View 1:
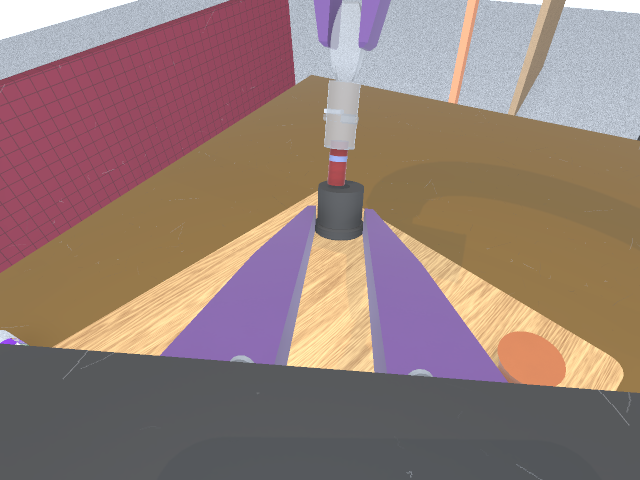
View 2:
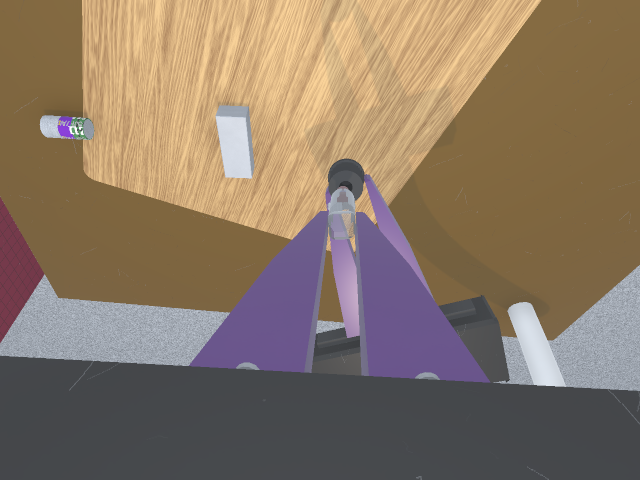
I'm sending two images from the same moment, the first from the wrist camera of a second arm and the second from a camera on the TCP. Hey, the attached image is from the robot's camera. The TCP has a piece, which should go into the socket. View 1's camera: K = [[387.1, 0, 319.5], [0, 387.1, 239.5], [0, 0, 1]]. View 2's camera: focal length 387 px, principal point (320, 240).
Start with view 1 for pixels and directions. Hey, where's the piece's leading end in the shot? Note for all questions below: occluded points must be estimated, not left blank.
(336, 184)
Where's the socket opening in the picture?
(341, 186)
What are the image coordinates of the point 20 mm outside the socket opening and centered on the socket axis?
(343, 144)
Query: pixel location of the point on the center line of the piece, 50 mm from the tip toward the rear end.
(345, 71)
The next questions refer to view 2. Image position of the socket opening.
(345, 187)
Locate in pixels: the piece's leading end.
(342, 192)
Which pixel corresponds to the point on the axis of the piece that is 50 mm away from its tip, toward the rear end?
(342, 217)
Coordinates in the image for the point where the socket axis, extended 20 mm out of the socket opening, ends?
(345, 198)
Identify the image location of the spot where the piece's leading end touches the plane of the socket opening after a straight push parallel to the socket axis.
(342, 191)
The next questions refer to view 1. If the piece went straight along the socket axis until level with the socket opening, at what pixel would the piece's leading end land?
(335, 187)
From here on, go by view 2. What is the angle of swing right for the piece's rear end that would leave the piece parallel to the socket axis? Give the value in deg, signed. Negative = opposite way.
-1
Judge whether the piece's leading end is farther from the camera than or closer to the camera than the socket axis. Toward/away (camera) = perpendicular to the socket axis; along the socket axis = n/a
Farther
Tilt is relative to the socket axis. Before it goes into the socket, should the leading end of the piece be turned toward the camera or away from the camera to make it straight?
toward
